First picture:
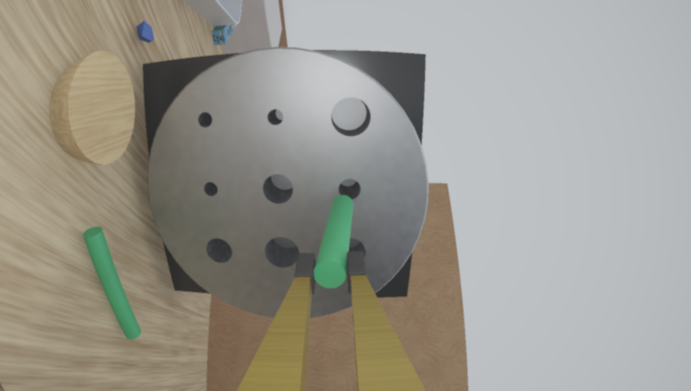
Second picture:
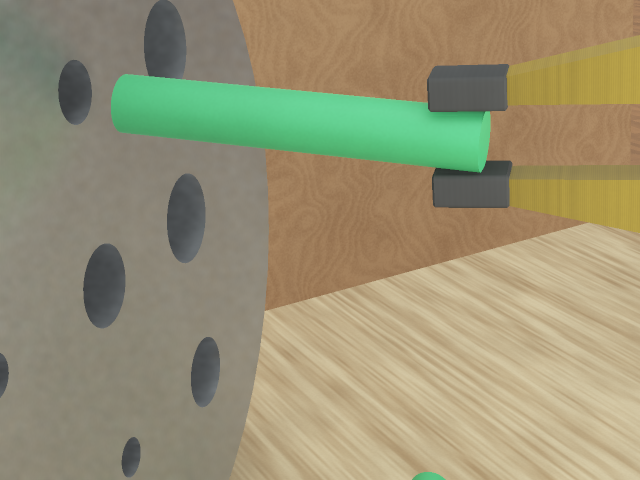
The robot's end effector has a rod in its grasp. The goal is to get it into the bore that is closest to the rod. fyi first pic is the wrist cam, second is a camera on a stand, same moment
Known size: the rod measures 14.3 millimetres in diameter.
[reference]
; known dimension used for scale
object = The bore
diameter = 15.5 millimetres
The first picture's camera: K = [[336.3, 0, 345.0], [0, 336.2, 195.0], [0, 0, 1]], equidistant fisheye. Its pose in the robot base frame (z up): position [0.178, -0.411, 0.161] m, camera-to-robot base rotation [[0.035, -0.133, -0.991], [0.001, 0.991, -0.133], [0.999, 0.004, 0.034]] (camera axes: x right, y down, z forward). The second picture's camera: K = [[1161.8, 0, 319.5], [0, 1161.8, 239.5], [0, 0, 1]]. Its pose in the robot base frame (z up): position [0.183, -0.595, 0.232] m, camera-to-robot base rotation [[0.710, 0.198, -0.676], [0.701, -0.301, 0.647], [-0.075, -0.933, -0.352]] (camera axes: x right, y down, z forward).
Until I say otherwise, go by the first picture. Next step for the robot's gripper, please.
Tilt the rod's tail end 5° right, pivoting on its leading end. Shift the rod 5.8 mm right and 7.9 mm toward the camera. Then guide it straight in.
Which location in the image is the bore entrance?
[349, 189]
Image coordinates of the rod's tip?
[342, 204]
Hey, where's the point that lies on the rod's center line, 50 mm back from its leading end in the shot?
[336, 236]
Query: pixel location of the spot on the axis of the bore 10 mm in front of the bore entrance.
[350, 193]
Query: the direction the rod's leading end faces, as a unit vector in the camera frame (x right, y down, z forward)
[0.06, -0.32, 0.95]
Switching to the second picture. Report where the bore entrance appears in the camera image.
[75, 92]
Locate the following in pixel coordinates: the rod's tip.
[124, 103]
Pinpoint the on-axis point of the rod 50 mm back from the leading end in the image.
[318, 123]
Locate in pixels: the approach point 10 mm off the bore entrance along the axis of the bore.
[112, 92]
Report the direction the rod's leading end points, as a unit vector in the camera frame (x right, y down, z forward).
[-0.95, -0.13, 0.28]
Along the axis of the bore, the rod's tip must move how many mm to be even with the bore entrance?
8.0 mm
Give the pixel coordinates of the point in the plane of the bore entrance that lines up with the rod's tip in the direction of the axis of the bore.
[95, 103]
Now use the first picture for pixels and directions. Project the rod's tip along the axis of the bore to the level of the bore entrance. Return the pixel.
[342, 200]
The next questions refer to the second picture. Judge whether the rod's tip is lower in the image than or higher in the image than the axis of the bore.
lower
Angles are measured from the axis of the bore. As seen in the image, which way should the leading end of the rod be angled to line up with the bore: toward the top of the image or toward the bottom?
bottom
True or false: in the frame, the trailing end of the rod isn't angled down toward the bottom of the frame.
False
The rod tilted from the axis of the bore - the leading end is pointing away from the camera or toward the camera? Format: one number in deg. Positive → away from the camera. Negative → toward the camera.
-1
